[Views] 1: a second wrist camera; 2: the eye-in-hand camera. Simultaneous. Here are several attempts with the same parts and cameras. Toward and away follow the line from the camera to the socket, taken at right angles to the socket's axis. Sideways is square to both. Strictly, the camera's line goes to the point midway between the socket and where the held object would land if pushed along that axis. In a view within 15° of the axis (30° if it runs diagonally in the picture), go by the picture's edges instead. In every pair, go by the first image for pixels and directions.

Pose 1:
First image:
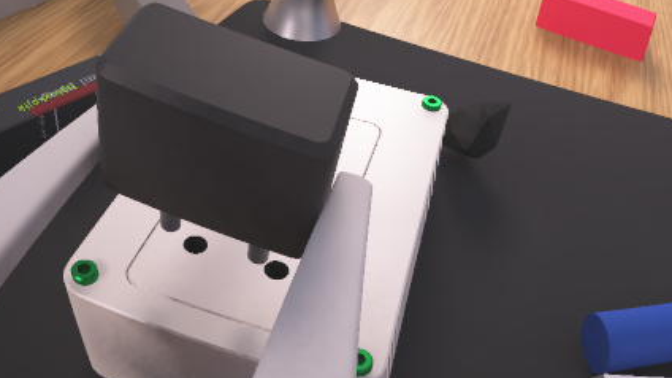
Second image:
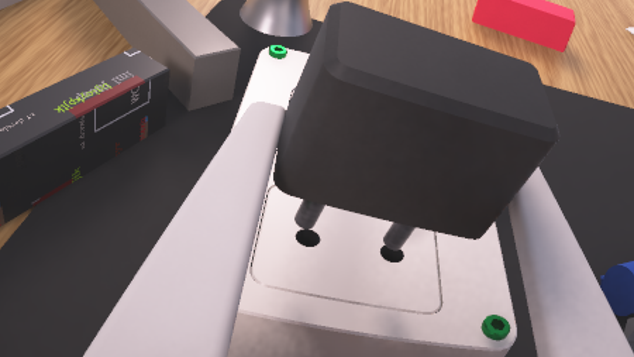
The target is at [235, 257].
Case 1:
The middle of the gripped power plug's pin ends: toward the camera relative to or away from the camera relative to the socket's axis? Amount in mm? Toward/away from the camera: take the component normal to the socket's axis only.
4.3 mm toward

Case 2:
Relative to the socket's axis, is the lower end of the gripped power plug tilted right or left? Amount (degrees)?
5 deg left

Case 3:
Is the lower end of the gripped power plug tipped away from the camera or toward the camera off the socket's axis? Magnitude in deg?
9 deg away

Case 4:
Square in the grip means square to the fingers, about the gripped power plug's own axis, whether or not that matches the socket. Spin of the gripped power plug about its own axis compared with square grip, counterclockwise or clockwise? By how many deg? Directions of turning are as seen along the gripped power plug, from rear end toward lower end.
3 deg counterclockwise

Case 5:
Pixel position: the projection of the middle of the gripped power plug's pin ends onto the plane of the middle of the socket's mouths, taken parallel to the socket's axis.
[216, 272]

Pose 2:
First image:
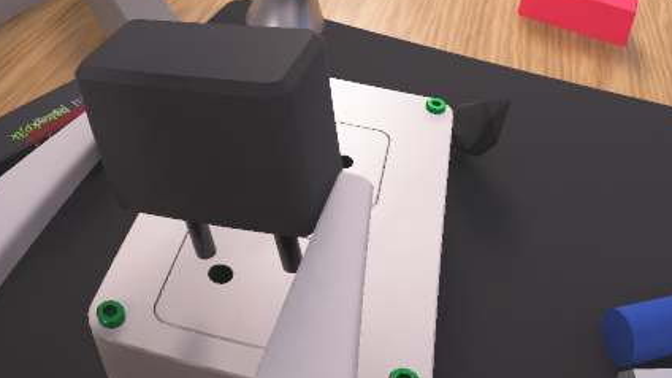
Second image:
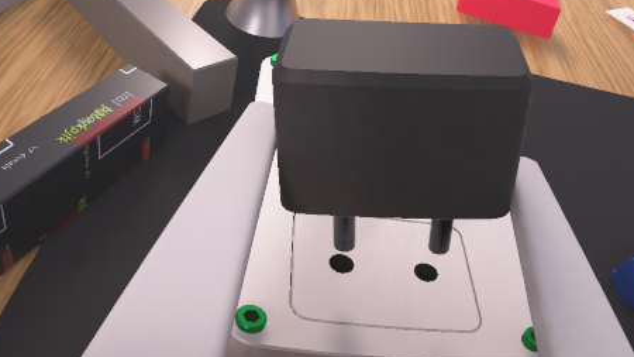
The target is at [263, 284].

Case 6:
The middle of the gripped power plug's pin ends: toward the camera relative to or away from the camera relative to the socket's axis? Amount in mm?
3.3 mm toward

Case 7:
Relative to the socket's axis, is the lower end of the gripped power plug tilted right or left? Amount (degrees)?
11 deg right

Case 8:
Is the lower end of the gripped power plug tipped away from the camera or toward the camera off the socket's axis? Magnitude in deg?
5 deg toward

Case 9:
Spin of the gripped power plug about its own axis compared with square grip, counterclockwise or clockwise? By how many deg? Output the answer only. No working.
0 deg

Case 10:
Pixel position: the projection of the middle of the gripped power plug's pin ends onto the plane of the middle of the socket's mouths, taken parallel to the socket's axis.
[251, 296]

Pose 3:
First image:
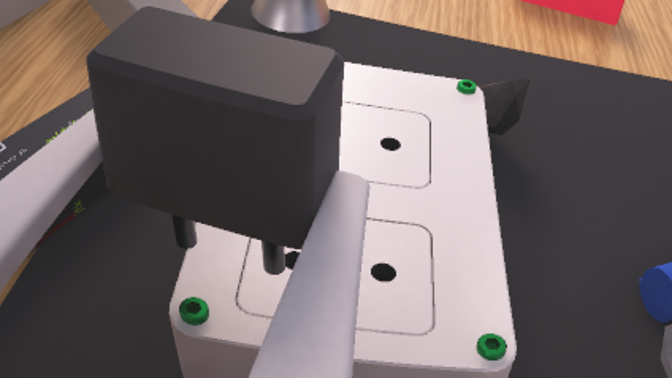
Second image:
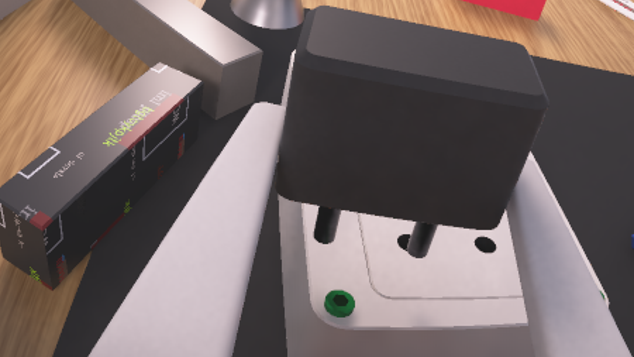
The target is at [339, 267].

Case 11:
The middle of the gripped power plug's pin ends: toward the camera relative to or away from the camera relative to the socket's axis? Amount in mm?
5.7 mm toward

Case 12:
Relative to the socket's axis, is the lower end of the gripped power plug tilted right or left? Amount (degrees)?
2 deg right

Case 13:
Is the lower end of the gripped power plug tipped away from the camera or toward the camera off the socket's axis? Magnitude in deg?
1 deg toward

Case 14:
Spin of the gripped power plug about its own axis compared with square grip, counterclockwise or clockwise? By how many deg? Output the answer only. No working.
0 deg

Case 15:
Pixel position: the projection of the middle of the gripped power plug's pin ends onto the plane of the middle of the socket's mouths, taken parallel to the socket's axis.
[232, 282]

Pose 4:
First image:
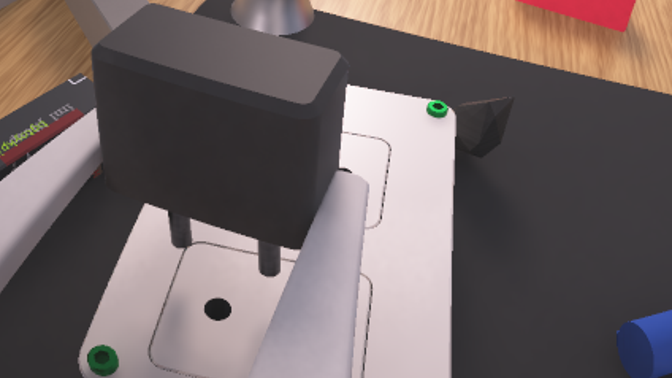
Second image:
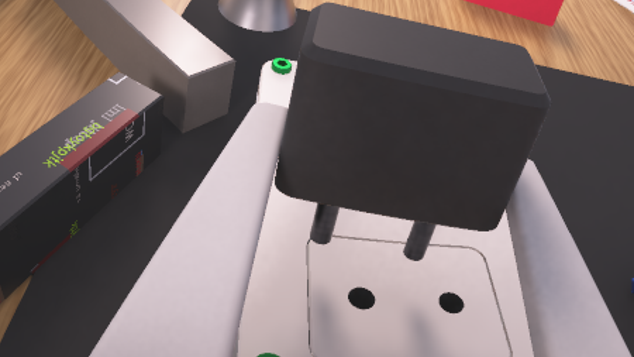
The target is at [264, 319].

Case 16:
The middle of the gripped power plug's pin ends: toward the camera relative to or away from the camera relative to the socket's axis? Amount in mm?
10.2 mm away

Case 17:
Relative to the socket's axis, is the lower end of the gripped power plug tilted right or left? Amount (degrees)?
1 deg left

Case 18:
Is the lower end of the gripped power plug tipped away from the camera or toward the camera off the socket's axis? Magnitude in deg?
5 deg toward

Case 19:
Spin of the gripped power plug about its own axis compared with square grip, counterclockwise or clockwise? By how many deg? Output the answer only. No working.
0 deg

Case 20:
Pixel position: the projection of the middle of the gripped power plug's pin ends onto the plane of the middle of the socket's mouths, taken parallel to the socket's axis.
[227, 278]

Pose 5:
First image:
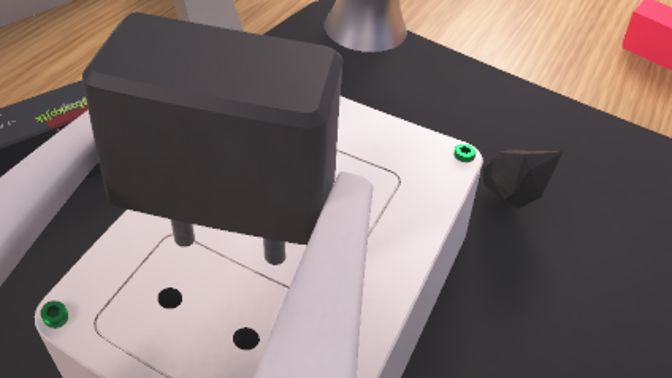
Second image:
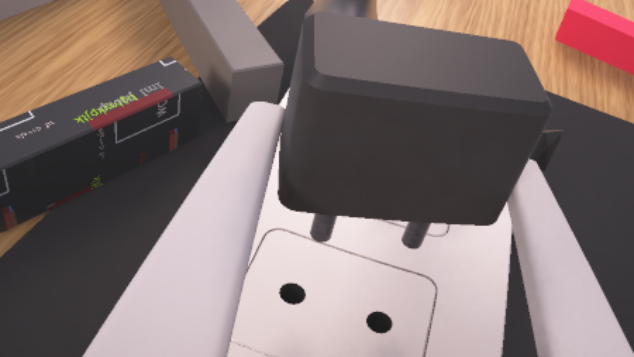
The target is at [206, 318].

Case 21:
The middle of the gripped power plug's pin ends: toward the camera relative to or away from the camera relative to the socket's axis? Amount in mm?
6.5 mm away

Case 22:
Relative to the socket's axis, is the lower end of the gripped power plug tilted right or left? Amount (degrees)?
0 deg

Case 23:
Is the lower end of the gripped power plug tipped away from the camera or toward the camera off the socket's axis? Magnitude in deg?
0 deg

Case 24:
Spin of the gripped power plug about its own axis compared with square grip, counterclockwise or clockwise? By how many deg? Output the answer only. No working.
8 deg counterclockwise

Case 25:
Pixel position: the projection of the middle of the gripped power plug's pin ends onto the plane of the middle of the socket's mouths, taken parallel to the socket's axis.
[235, 289]
